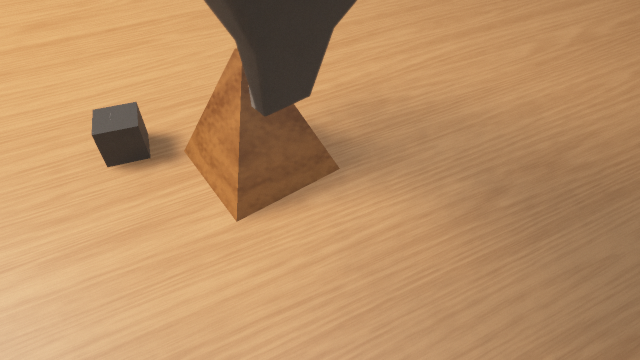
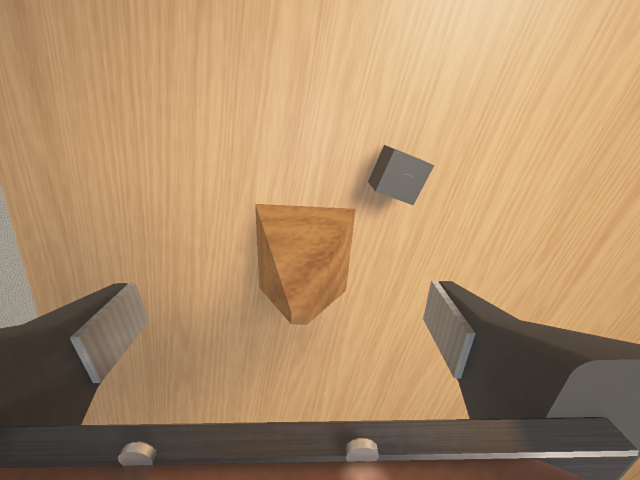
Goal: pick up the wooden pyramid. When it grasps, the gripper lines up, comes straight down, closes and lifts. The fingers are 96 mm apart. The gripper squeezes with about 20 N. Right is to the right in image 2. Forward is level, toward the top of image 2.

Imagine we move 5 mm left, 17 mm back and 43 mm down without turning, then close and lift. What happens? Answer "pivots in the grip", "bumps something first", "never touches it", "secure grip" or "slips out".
secure grip

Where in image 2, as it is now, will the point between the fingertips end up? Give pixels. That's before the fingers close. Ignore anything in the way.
(285, 274)

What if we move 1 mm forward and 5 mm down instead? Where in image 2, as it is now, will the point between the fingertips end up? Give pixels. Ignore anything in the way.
(287, 288)

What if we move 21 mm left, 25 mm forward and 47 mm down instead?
(247, 193)
